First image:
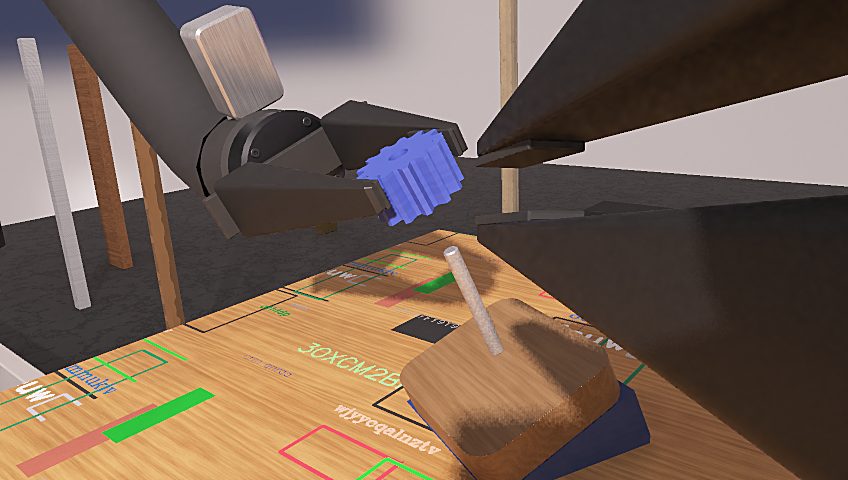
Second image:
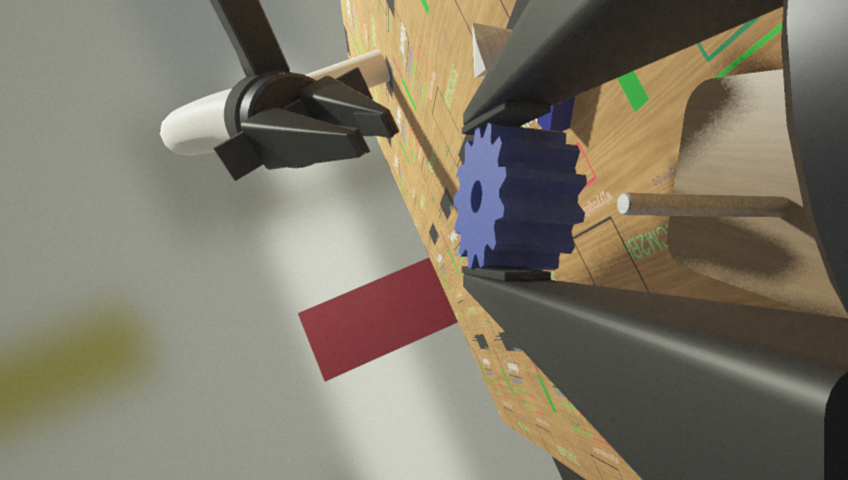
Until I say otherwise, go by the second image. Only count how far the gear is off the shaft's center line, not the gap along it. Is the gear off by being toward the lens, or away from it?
Toward the lens, 3.3 mm.

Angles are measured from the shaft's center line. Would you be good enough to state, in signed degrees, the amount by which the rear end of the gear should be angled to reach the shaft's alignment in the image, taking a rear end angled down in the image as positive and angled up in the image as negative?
+3.0°

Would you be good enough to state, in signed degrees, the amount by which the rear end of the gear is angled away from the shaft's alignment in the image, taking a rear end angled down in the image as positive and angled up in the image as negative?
-3.0°

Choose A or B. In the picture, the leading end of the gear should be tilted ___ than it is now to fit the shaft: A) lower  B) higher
B
